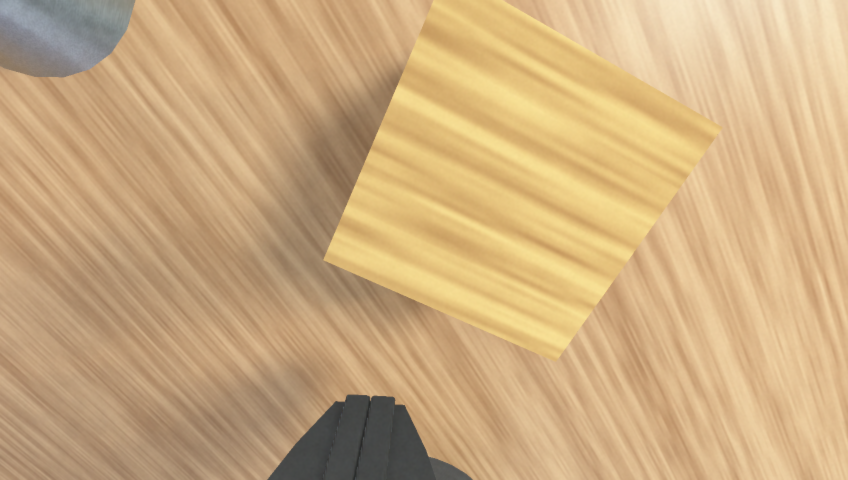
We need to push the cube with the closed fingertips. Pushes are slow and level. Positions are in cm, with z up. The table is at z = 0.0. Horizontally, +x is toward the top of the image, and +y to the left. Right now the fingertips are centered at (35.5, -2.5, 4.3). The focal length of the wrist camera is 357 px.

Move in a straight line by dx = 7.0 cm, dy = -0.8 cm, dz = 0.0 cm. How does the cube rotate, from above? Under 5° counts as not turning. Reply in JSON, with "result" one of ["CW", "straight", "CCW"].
{"result": "CW"}

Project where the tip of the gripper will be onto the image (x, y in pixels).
(393, 141)
